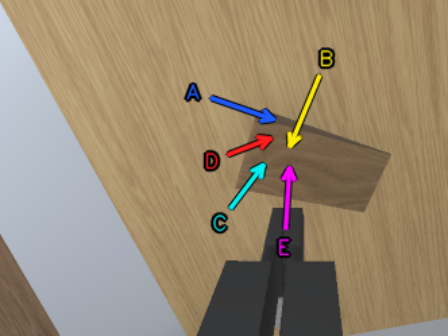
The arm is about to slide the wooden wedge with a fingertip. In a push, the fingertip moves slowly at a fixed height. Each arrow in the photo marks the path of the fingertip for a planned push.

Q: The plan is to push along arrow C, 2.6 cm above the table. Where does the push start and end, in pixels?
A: From [231, 207] to [263, 165]

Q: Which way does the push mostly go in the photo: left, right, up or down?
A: up

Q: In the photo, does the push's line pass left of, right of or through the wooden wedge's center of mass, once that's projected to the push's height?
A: Left of it

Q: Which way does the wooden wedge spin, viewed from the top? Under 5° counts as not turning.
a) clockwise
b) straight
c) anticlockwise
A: a
